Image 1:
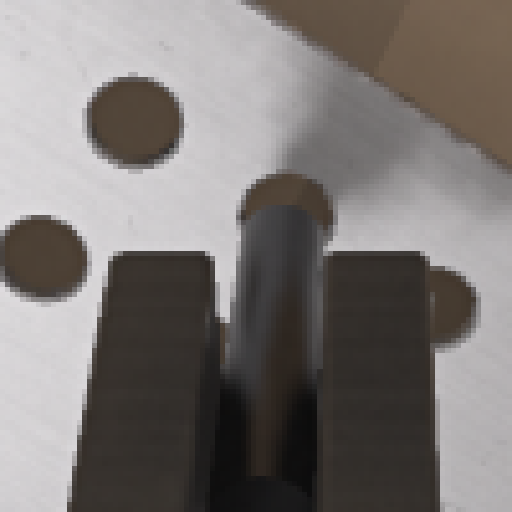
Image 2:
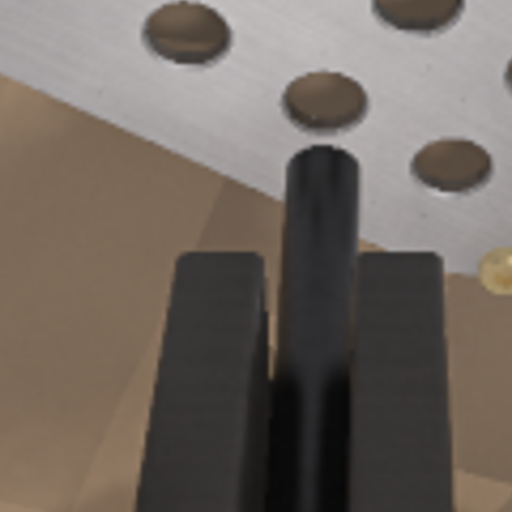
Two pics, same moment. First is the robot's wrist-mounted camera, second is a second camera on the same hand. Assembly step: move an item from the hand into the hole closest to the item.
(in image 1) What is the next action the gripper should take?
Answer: Move the item 1.2 mm away from the viewer. Then guide it straight in.
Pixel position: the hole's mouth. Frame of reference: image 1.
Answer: (286, 218)
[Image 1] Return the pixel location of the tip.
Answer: (282, 243)
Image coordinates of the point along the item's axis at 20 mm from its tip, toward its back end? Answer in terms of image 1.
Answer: (273, 365)
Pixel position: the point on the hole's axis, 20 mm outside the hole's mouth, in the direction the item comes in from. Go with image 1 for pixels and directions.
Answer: (277, 333)
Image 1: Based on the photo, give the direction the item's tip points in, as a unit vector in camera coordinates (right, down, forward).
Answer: [-0.01, -0.49, 0.87]
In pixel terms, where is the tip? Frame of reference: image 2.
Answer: (323, 171)
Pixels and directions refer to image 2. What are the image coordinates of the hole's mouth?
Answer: (324, 104)
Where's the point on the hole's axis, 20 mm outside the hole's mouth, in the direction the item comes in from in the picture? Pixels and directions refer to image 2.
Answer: (318, 267)
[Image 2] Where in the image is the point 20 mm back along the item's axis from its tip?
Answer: (315, 350)
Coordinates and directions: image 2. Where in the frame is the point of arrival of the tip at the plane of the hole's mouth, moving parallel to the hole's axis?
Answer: (325, 114)
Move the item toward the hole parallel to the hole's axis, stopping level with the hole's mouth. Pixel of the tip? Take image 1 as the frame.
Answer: (285, 204)
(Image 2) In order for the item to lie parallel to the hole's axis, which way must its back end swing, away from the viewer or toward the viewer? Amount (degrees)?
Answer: 1° toward
